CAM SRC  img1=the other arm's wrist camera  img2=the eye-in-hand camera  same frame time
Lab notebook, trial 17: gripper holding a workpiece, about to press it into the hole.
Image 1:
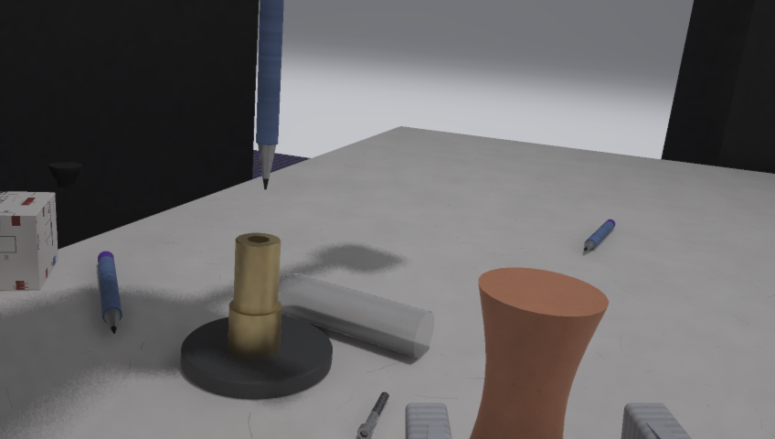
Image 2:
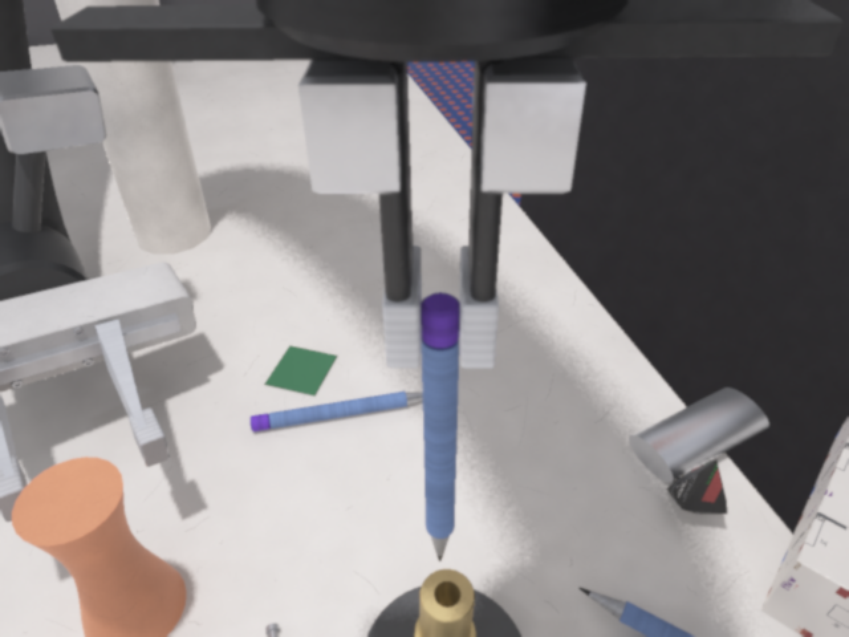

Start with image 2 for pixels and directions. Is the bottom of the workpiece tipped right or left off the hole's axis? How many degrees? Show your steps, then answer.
Bottom at (440, 560)
50 mm back along its center line: (440, 469)
If it were straight, that would be at (443, 473)
The difference has a component of 3.6 px left
At about 3.4 px/mm, that's 3.6 / 3.4 = 1.1 mm
Its rear end leans asin(1.1 / 50) = 1° that way, so its bottom points right
=> 1 degree right
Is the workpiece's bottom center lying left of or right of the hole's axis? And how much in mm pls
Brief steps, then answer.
Bottom at (440, 560), hole at (447, 594)
Gap along the axis ≈ 23.8 mm
Pushed straight in, it lands at (438, 593)
Its miss has a component of 8.7 px left
Scale that way ≈ 2.72 px/mm
Offset = 8.7 / 2.72 = 3.2 mm
=> 3.2 mm left
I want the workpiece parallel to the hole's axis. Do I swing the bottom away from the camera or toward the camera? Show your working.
Bottom at (440, 560)
50 mm back along its center line: (440, 469)
If it were straight, that would be at (443, 473)
The difference has a component of 3.9 px away from the camera
At about 2.82 px/mm, that's 3.9 / 2.82 = 1.4 mm
Its rear end leans asin(1.4 / 50) = 2° that way, so its bottom points toward the camera
=> Away
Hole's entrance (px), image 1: (258, 239)
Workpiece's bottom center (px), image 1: (265, 189)
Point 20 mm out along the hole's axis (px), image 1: (260, 196)
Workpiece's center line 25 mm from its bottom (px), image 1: (267, 133)
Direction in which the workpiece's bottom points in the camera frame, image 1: [-0.09, 0.95, 0.30]
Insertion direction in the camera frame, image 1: [-0.09, 0.96, 0.26]
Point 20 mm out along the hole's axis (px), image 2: (448, 566)
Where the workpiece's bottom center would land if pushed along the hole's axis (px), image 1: (263, 241)
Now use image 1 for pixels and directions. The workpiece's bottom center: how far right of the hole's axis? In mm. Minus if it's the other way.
2.2
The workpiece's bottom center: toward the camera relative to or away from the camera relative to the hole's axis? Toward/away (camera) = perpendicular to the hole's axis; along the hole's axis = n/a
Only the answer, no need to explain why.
Toward
